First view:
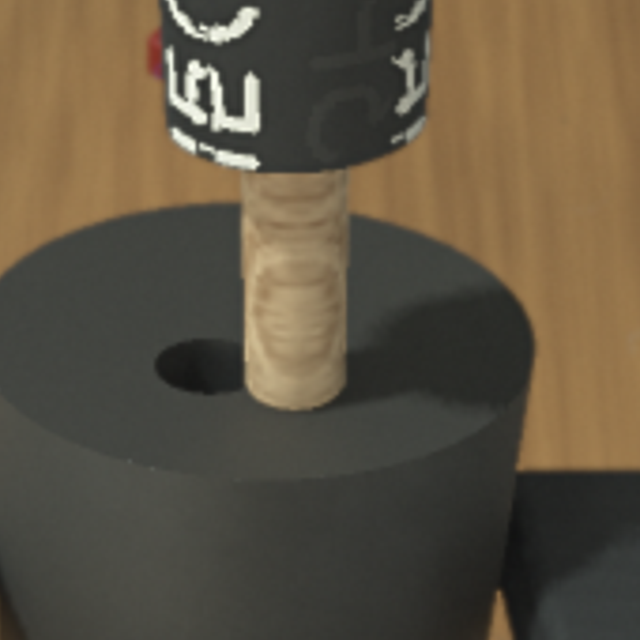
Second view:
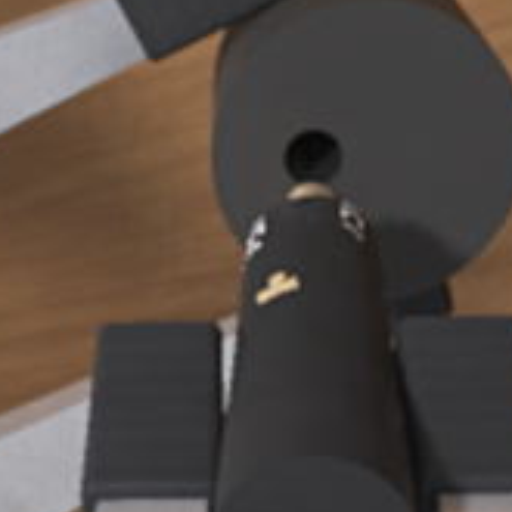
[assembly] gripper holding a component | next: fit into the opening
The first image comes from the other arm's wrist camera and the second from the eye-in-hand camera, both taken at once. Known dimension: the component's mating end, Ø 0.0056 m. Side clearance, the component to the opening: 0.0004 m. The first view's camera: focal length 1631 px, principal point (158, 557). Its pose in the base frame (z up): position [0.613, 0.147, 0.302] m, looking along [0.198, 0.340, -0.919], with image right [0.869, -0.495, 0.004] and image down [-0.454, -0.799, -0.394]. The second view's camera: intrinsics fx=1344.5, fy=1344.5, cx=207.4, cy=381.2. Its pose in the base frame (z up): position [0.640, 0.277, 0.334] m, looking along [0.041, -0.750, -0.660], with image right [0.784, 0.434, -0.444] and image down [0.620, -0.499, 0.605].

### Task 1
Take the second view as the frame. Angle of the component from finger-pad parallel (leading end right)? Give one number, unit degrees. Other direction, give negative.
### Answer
3
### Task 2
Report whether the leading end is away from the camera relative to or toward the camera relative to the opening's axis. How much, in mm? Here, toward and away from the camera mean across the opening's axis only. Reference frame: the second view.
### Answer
Away, 5.3 mm
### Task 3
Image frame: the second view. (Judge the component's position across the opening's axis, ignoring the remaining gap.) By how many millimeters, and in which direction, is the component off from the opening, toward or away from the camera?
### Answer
5.3 mm away from the camera
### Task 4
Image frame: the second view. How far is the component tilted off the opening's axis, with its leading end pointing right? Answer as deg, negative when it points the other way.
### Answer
3
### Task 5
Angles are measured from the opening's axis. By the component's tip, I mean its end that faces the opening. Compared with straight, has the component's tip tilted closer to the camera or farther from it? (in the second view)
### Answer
Farther from the camera.
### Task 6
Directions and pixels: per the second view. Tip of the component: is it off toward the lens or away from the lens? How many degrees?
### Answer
Away from the lens, 2°
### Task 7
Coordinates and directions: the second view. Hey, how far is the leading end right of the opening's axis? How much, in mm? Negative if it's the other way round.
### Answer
-1.0
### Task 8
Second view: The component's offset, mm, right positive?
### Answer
-1.0 mm
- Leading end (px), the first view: (295, 383)
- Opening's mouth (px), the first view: (208, 365)
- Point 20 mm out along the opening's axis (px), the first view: (216, 22)
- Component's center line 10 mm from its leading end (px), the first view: (295, 223)
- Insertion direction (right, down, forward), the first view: [0.00, 0.80, 0.61]
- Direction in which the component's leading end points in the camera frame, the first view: [0.05, 0.77, 0.63]
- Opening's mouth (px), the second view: (313, 158)
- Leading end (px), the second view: (312, 207)
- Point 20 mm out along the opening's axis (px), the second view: (325, 225)
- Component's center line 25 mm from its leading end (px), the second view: (312, 293)
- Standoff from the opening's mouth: 0.3 mm
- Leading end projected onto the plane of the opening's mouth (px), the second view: (312, 206)
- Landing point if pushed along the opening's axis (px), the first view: (295, 388)
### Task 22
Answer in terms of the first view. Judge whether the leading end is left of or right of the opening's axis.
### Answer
Right
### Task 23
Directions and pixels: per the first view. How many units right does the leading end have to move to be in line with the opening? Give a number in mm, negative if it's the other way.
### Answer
-5.0
